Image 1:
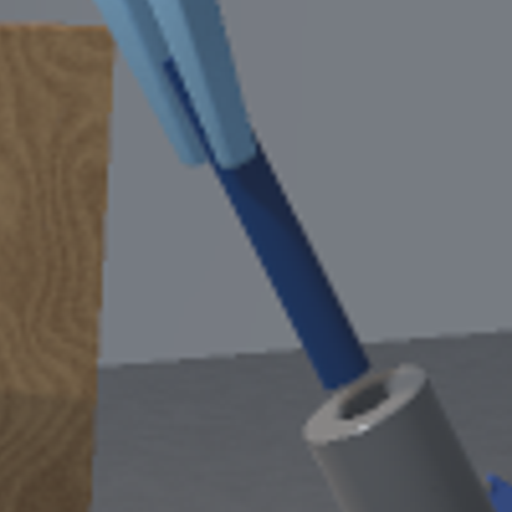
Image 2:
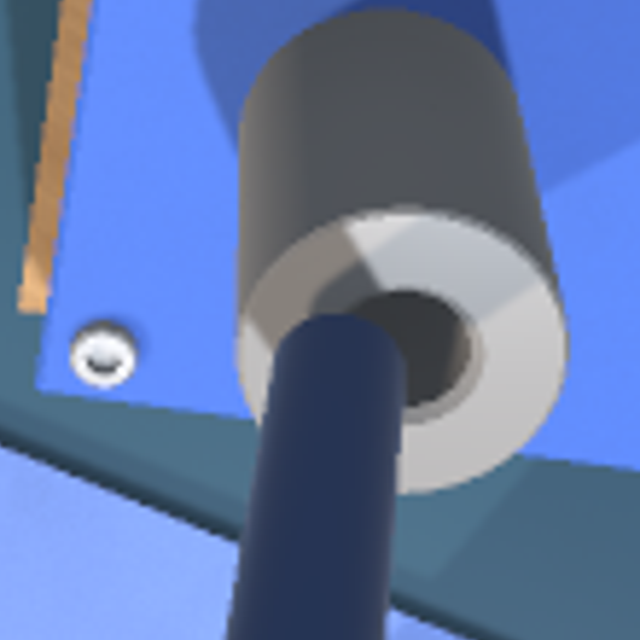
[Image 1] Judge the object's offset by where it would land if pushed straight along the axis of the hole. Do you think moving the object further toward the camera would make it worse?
No
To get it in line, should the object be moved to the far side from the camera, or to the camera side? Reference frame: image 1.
To the camera side, 4.8 mm.
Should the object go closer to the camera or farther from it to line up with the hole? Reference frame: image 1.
Closer
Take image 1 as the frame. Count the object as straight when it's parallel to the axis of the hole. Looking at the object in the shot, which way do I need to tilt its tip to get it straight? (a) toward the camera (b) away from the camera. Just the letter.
b
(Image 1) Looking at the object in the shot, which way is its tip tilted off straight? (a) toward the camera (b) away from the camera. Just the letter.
a
